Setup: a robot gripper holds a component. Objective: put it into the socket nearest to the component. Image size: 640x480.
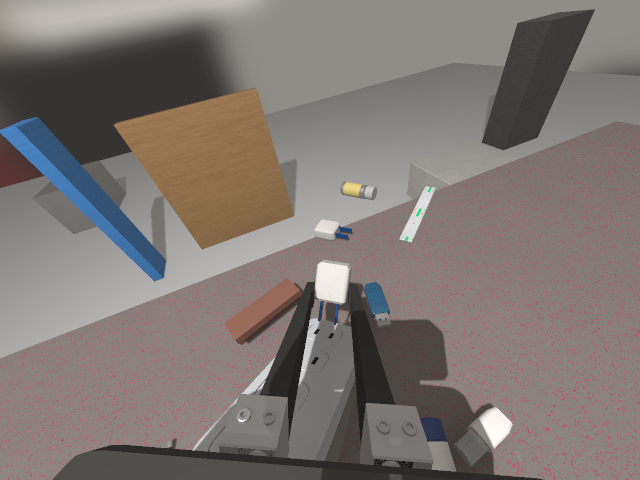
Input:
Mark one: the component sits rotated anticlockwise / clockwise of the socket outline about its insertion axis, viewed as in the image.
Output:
anticlockwise

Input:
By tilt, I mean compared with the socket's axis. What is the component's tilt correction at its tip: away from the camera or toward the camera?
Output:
The tip needs 7° away from the camera.

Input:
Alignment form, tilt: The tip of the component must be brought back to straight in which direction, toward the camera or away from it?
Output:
The tip must be brought back 7° away from the camera.

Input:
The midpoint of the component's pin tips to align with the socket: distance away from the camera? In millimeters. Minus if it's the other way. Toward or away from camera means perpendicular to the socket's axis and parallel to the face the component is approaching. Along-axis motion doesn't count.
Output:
3.5

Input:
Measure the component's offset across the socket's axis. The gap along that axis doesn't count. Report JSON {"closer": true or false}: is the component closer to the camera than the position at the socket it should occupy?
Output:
{"closer": true}

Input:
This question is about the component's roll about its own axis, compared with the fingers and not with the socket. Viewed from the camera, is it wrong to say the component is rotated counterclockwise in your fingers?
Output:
Yes

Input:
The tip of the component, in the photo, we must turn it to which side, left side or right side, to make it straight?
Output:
right

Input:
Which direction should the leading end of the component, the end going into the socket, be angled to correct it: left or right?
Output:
right

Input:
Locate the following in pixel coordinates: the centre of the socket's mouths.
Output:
(323, 333)

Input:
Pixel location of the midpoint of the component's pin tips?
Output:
(327, 321)

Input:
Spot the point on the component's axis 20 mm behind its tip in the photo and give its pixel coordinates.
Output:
(330, 297)

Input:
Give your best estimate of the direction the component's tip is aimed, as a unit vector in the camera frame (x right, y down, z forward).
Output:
[-0.12, 0.98, 0.14]

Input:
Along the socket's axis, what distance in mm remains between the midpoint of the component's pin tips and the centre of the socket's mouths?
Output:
13.2 mm

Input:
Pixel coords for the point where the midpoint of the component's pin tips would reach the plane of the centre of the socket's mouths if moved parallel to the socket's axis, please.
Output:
(326, 336)
